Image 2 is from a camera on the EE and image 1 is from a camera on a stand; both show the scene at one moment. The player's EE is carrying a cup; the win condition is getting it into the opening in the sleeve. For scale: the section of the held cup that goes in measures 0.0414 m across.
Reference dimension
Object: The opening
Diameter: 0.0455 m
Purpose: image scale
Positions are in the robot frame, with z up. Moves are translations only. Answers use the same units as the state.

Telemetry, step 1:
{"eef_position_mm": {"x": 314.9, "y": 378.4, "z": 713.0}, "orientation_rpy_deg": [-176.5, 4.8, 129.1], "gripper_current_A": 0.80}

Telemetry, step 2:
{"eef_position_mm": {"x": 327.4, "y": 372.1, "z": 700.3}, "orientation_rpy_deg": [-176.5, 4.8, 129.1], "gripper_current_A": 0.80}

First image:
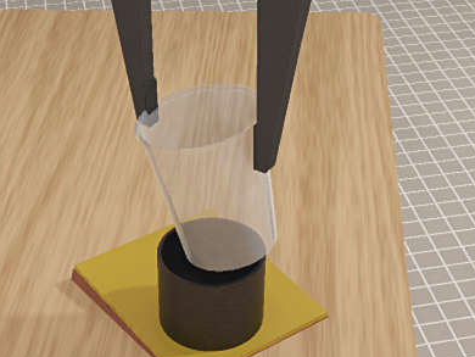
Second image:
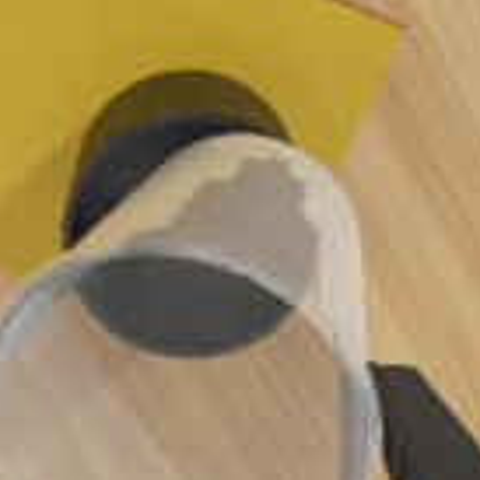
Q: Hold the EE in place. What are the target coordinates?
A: {"x": 327.4, "y": 372.1, "z": 700.3}
